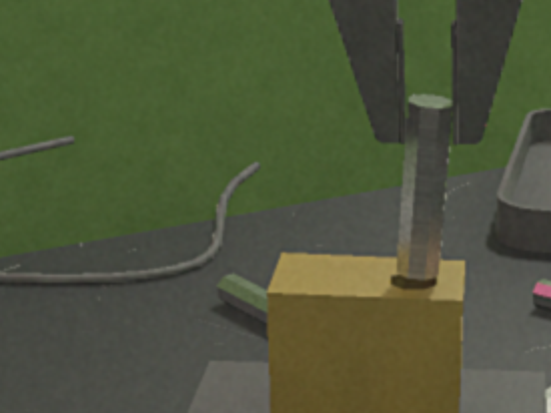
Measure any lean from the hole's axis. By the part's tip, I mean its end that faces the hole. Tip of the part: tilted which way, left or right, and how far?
3° to the left
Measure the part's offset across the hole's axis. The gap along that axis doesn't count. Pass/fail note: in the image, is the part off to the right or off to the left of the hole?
Off to the right
